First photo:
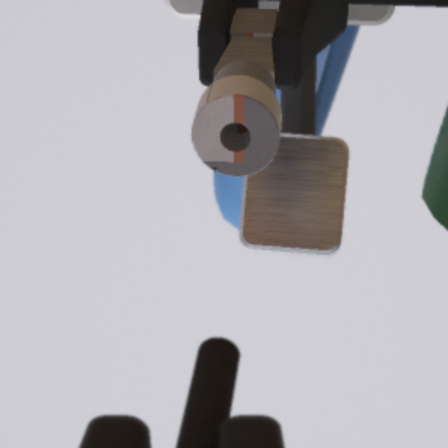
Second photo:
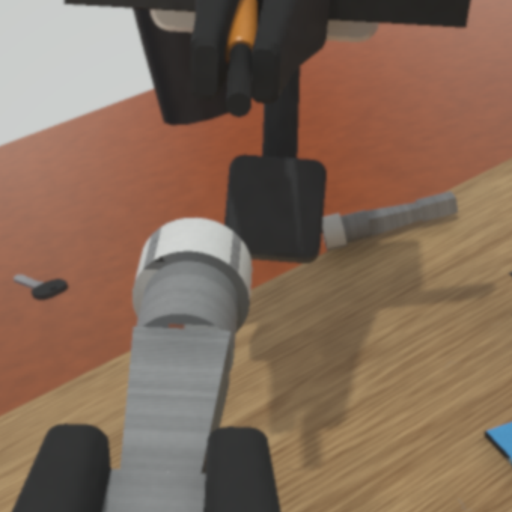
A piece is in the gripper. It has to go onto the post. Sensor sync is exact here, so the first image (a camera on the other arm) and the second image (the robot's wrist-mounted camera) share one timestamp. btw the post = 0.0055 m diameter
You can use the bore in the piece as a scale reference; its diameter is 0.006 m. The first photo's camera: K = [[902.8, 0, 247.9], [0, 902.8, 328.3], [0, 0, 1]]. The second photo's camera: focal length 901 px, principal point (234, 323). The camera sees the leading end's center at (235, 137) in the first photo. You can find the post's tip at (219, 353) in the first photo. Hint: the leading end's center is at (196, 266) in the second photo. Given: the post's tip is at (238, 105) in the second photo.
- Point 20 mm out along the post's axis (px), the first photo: (235, 269)
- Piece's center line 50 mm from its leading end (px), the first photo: (252, 46)
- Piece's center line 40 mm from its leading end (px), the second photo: (168, 446)
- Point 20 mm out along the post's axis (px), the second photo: (237, 144)
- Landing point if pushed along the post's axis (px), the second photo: (213, 96)
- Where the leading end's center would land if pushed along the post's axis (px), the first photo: (178, 361)
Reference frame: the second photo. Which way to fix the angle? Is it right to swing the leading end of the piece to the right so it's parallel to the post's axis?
No
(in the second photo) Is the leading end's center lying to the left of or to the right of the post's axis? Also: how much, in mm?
Left, 5.5 mm
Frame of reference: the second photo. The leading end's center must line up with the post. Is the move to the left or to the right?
Right
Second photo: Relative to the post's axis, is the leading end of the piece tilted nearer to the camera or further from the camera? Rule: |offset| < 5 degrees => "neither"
neither
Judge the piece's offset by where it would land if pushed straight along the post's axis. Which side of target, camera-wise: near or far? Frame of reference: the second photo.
Near.
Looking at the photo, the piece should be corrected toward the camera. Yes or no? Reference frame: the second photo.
No
